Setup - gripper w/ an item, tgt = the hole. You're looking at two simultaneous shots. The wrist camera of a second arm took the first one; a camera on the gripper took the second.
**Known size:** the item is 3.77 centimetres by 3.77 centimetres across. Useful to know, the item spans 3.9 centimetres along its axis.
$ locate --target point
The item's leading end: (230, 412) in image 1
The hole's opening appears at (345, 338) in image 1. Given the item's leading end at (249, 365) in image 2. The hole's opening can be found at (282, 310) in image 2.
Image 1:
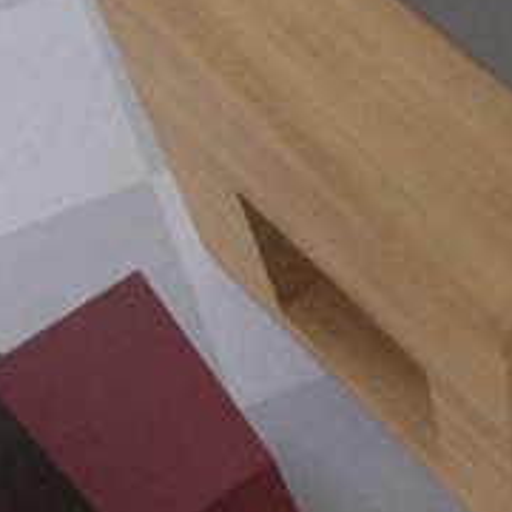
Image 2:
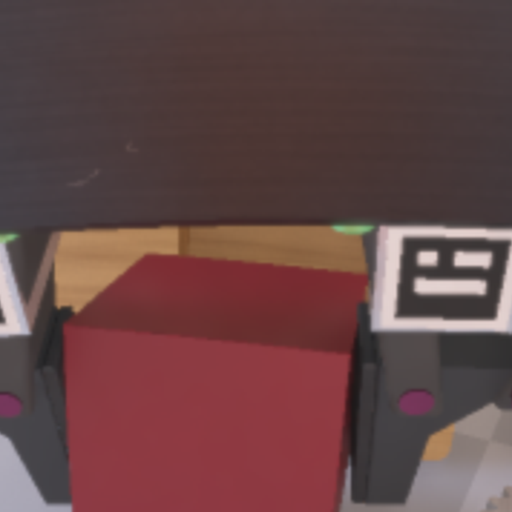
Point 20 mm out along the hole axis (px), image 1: (245, 424)
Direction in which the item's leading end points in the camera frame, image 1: [0.81, -0.54, 0.23]
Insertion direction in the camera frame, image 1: [0.73, -0.62, 0.29]
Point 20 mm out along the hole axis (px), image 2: (279, 347)
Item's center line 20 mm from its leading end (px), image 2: (226, 412)
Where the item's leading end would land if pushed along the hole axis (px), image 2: (255, 327)
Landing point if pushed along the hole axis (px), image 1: (328, 328)
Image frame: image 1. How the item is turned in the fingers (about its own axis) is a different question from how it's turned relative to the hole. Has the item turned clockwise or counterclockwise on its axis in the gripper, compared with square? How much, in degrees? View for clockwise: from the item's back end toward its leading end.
4.3° clockwise
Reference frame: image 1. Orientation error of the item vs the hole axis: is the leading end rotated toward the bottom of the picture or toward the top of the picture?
Down
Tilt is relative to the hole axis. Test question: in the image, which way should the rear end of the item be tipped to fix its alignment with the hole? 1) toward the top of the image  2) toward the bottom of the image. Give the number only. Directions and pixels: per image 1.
2
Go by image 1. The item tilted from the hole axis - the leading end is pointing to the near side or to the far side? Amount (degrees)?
2.9° to the near side
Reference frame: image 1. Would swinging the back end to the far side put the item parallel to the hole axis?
No
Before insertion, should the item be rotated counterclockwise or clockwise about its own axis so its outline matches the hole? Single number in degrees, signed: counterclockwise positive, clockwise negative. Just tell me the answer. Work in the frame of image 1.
-0.7
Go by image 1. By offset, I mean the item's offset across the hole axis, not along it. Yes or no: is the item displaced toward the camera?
No
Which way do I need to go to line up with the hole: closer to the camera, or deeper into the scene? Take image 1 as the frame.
Closer to the camera.
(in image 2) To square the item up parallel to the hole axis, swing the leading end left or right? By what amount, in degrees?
7.4° left
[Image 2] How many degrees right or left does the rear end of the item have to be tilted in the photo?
7.4° right.
